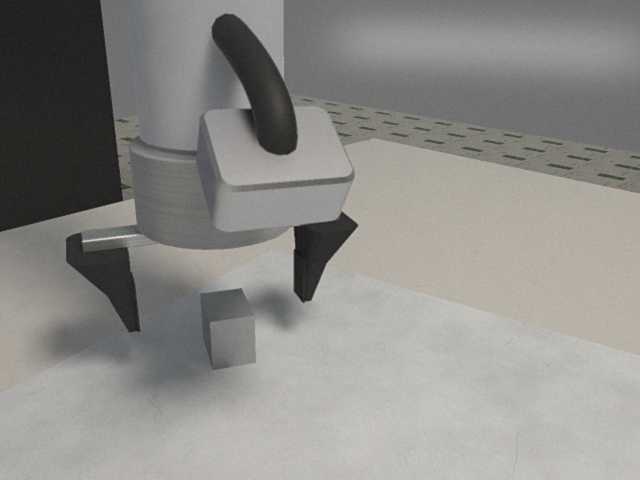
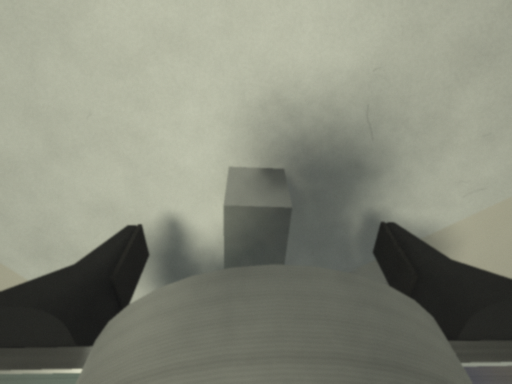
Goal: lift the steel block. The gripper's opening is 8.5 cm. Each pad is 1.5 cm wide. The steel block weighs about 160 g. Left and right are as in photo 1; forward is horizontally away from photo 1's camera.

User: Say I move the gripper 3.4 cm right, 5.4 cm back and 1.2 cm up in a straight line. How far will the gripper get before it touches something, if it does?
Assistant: All the way
